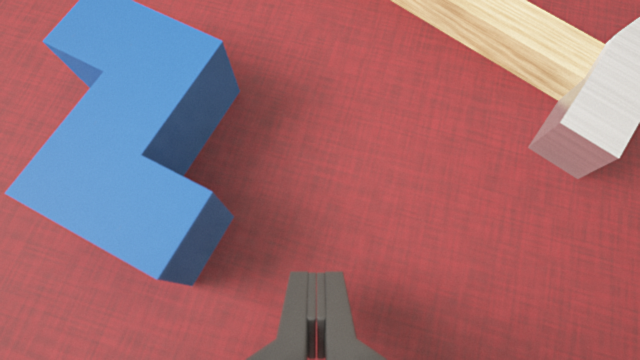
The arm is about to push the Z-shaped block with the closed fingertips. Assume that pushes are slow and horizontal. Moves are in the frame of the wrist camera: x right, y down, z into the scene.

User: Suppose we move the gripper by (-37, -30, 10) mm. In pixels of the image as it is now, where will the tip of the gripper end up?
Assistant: (200, 189)

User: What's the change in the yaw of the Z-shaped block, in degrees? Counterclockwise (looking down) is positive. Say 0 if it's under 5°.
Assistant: 0
